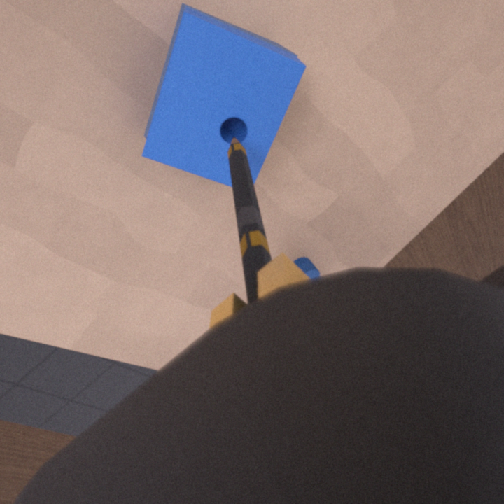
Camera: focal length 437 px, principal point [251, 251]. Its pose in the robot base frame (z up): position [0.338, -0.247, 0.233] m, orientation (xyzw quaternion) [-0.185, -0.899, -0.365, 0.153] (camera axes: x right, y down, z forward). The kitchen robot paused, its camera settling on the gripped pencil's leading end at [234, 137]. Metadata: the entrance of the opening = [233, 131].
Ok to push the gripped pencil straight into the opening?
Yes. It's lined up and straight, so slide it straight in.
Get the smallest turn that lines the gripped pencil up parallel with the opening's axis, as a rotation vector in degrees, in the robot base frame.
[0, 0, 0]
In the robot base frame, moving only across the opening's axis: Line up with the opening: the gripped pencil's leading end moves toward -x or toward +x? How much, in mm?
0.5 mm -x
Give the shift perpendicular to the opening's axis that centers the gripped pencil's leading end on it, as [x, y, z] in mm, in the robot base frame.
[-0.5, -0.2, 0.1]
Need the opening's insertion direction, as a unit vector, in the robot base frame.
[-0.28, 0.22, -0.93]
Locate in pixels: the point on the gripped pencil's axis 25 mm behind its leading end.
[237, 155]
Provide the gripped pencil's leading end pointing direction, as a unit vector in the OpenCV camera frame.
[-0.09, -0.54, 0.84]
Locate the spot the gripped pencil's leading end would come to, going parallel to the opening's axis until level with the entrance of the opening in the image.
[233, 132]
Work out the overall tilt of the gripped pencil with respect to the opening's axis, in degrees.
0
